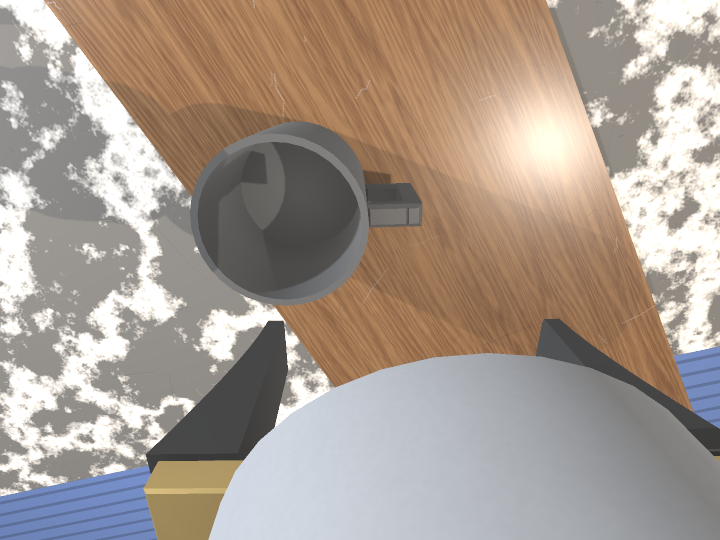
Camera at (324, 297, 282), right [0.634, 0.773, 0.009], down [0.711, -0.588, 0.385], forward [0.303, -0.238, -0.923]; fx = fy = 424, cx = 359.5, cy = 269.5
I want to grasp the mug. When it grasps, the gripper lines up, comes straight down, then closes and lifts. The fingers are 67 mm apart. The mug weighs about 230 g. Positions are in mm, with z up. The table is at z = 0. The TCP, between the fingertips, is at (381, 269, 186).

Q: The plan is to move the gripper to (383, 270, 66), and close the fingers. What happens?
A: It's held firmly, and lifts cleanly.

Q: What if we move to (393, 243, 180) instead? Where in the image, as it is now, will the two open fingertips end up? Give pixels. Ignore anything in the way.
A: (252, 409) and (475, 407)

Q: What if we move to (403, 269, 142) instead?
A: (344, 320) and (522, 319)

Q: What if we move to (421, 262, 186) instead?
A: (359, 446) and (583, 444)

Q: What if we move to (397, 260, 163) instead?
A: (309, 353) and (510, 352)
